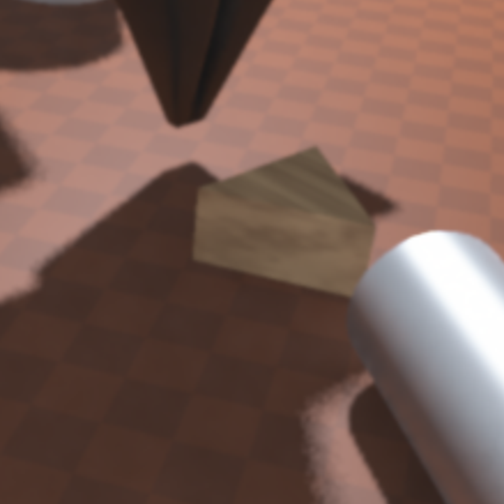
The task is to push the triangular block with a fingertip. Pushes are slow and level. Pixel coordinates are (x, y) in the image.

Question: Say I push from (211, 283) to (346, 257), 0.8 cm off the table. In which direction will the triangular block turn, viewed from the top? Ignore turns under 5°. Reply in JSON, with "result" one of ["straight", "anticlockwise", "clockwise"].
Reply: {"result": "anticlockwise"}
